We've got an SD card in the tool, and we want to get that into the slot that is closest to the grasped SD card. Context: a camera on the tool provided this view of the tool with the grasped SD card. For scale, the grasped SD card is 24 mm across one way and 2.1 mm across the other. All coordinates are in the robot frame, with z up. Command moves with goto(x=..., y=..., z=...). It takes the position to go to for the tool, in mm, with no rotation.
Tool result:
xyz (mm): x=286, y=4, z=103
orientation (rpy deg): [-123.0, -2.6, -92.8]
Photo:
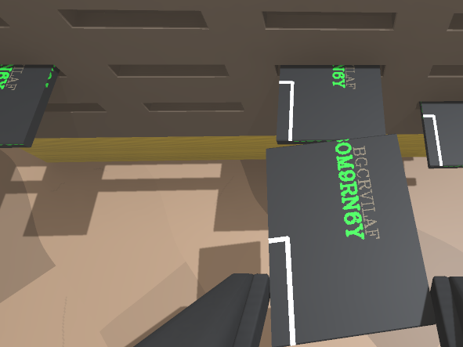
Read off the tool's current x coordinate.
286 mm
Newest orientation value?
[-123.0, -2.6, -92.8]
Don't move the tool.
goto(x=286, y=4, z=103)
